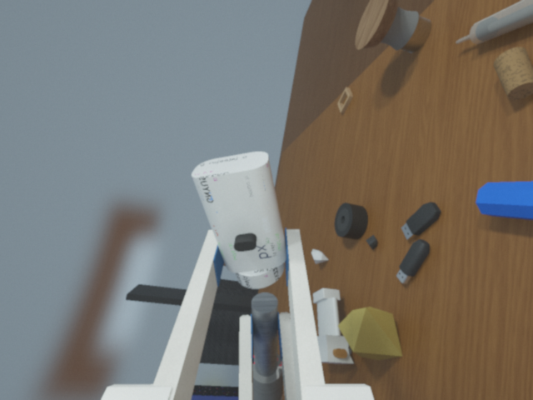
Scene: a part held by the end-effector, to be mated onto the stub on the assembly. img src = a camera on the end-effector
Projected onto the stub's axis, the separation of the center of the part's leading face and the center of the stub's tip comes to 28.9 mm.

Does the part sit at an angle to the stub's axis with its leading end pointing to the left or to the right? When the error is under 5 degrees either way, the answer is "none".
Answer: Right
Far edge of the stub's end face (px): (264, 292)

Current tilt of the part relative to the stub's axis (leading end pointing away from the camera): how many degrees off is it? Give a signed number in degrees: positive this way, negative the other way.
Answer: 7

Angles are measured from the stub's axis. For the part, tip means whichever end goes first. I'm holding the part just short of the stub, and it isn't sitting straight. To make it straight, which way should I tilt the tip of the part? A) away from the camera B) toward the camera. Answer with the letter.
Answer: B

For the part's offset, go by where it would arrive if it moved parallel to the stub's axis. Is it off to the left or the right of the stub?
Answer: left
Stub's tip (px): (264, 302)
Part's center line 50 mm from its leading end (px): (234, 178)
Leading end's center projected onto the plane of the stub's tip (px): (261, 312)
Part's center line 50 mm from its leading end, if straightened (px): (256, 170)
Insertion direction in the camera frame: [0.01, 0.92, 0.38]

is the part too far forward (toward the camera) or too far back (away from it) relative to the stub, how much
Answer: too far forward, 7.0 mm

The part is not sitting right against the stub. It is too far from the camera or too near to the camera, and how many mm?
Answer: Too near to the camera, by 7.0 mm.
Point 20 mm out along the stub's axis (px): (263, 273)
